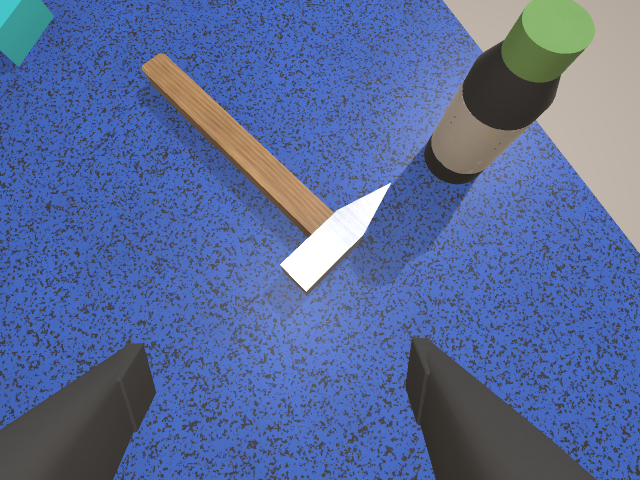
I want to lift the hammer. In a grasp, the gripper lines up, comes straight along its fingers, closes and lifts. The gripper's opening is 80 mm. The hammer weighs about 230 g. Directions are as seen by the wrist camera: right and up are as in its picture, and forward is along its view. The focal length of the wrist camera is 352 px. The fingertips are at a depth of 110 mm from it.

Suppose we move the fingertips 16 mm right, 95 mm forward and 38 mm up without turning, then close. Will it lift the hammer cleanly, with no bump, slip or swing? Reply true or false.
true
